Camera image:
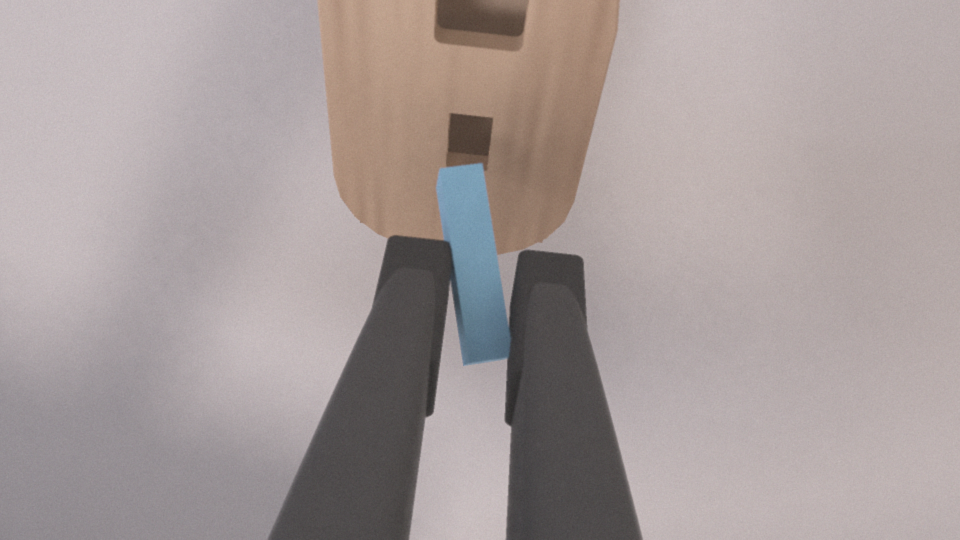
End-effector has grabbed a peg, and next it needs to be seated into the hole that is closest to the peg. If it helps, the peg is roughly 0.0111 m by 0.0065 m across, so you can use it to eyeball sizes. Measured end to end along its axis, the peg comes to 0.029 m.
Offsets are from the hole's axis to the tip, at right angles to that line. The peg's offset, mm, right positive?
-1.0 mm

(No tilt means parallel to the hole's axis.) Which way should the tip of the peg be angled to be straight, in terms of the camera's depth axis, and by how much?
Away from the camera, 30°

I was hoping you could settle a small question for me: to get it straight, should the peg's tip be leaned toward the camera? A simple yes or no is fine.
No

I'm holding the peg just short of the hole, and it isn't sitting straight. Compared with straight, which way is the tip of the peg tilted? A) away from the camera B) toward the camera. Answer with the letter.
B

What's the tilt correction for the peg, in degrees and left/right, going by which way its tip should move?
16° right
